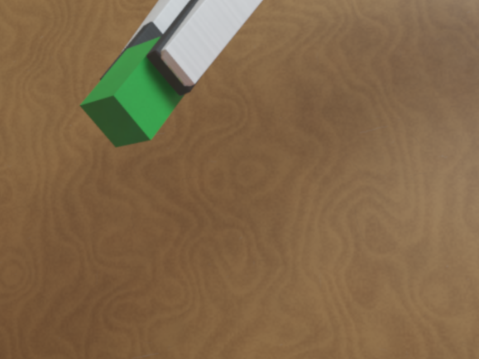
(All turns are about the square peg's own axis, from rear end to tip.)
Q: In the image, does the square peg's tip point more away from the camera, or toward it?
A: toward
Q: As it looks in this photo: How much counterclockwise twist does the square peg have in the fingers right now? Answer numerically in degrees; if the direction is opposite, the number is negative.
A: -4
